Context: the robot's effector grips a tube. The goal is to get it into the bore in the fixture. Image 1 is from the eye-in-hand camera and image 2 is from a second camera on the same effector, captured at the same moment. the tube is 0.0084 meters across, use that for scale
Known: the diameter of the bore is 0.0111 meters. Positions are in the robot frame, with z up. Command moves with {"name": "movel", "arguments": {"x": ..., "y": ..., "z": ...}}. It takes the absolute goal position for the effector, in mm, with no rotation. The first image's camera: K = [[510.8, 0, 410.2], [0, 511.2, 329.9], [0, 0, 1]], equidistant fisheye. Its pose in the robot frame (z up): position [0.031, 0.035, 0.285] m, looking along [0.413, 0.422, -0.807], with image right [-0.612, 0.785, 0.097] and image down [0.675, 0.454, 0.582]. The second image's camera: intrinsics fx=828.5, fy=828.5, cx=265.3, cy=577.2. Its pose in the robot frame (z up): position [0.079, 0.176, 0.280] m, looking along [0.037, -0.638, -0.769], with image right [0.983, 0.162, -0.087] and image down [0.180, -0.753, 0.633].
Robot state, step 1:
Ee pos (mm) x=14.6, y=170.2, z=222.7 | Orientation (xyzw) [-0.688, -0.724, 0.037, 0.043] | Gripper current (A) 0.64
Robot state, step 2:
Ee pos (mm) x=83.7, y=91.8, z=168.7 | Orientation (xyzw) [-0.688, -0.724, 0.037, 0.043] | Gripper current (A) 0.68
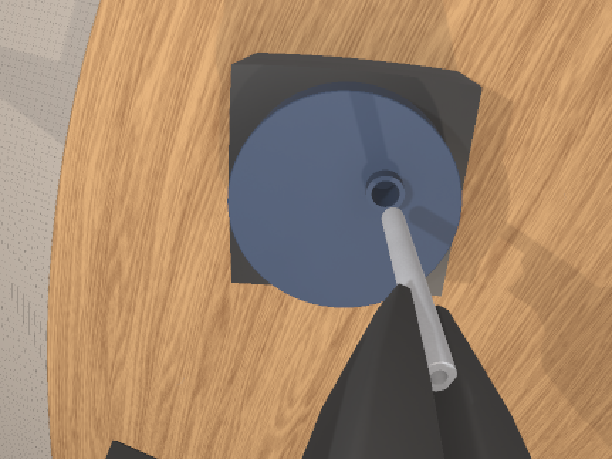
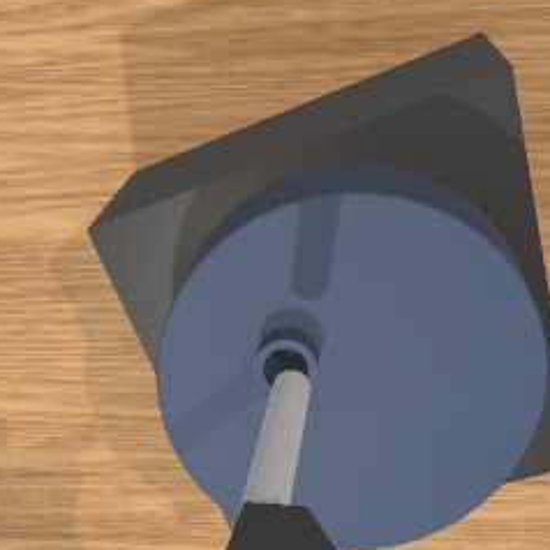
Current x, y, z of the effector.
x=83.7, y=91.8, z=168.7
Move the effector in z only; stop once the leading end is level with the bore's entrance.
{"name": "movel", "arguments": {"x": 83.7, "y": 91.8, "z": 152.8}}
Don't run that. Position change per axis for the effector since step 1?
x=69.1, y=-78.4, z=-54.0
